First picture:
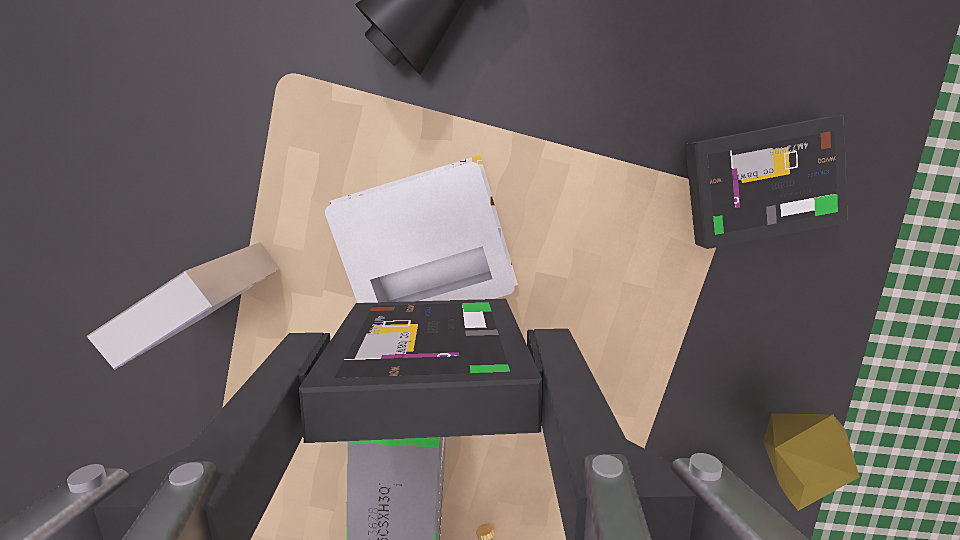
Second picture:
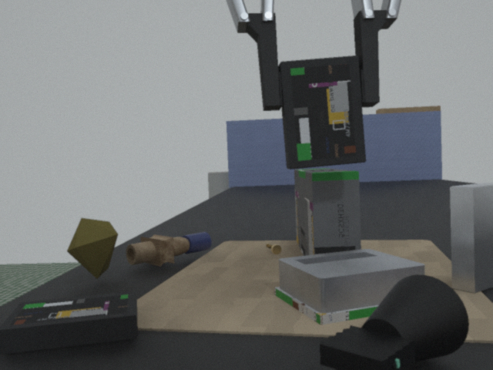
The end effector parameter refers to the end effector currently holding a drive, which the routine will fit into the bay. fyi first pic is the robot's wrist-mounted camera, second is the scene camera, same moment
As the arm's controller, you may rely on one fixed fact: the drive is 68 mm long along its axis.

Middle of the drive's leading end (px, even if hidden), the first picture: (432, 317)
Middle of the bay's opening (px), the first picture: (431, 279)
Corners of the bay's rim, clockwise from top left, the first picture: (369, 279), (482, 246), (492, 279), (381, 311)
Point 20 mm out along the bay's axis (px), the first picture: (427, 290)
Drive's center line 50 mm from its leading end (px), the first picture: (426, 377)
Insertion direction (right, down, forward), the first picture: [-0.01, -0.21, 0.98]
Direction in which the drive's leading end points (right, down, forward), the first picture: [-0.06, -0.20, 0.98]
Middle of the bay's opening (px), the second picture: (336, 257)
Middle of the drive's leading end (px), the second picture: (325, 165)
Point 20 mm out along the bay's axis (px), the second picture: (335, 227)
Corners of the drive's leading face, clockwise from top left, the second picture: (288, 169), (359, 162), (364, 162), (290, 169)
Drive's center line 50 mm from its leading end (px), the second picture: (319, 88)
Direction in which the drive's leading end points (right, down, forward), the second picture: [0.09, 0.99, 0.06]
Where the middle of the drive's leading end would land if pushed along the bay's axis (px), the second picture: (328, 258)
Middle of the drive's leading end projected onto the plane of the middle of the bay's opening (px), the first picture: (442, 277)
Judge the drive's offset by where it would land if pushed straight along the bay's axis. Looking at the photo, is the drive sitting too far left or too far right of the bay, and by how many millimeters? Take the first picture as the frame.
Too far right, 5.2 mm
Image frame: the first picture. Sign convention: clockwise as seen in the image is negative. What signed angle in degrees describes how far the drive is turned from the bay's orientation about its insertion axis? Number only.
-16
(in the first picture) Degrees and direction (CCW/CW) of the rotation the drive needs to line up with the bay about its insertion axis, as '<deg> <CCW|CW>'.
16 CCW
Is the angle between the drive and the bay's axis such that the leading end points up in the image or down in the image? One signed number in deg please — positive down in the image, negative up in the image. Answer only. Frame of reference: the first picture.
1
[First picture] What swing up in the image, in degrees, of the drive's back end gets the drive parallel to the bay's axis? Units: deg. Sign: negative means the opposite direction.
-1
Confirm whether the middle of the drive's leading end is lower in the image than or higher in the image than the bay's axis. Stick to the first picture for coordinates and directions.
Higher
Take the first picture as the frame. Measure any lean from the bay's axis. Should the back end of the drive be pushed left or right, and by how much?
Left, 3°
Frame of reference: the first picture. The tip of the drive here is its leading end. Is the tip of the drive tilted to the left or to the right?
The tip is tilted to the left.
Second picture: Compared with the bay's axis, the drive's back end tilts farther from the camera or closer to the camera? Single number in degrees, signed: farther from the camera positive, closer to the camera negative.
-1
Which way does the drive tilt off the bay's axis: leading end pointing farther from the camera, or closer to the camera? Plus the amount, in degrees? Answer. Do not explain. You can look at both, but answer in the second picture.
Farther, 1 degree
